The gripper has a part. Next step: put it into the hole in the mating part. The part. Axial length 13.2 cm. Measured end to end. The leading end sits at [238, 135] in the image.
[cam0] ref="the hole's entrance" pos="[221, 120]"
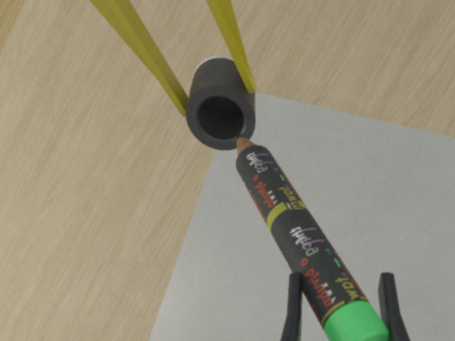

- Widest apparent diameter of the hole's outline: 48 px
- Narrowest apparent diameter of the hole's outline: 41 px
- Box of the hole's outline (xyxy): [197, 97, 244, 140]
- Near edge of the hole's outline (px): [222, 98]
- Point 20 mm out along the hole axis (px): [219, 141]
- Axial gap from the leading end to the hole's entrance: 8.6 mm
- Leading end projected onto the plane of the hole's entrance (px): [238, 126]
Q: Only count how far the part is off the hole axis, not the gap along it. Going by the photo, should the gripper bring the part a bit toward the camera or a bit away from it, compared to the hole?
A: A bit toward the camera, 1.8 mm.
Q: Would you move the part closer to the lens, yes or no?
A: Yes
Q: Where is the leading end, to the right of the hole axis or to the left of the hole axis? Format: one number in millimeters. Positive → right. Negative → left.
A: 8.7
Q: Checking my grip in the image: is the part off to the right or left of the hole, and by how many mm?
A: Right, 8.7 mm
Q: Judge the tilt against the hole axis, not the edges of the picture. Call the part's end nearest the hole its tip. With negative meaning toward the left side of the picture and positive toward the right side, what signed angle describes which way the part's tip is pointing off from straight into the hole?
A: -18.0°
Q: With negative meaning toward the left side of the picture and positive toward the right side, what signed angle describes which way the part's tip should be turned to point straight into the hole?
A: +18.0°
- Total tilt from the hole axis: 18.4°
